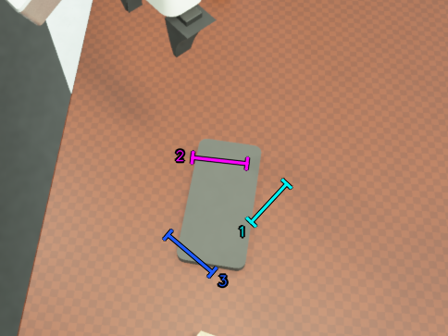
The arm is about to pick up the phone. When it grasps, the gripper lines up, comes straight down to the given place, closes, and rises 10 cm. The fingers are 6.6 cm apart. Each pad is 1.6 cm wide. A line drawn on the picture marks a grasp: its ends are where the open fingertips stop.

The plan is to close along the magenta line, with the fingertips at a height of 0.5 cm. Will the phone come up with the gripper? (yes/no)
no
